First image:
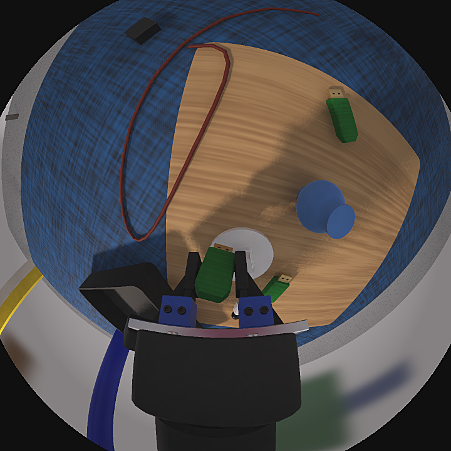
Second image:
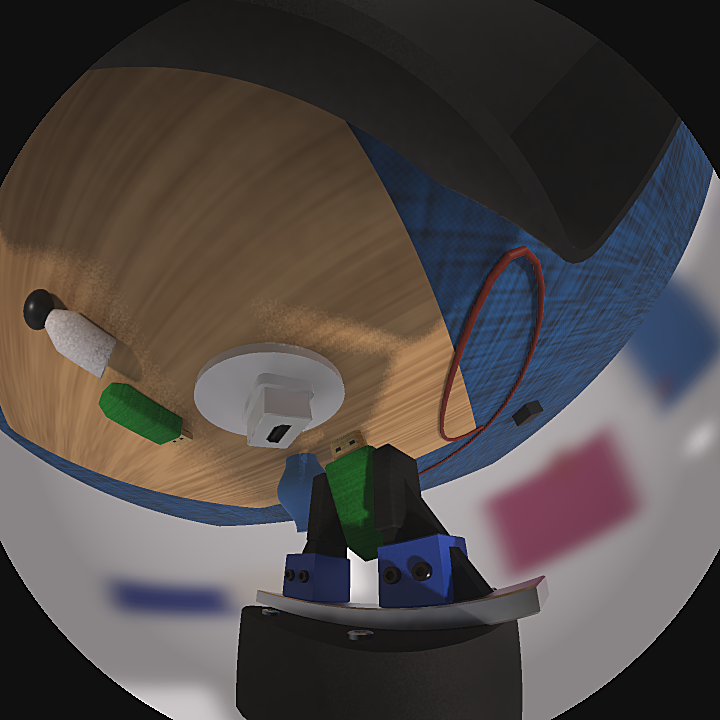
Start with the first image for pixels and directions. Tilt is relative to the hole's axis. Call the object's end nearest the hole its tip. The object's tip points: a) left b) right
b
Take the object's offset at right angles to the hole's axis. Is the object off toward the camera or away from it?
toward
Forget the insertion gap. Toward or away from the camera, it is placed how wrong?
Too much toward the camera
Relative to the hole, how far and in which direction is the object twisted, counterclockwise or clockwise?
It's twisted 29° clockwise.
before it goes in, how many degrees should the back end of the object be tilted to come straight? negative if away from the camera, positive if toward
+2°
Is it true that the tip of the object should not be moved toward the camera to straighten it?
Yes
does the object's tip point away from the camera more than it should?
no
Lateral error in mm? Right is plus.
-11.1 mm
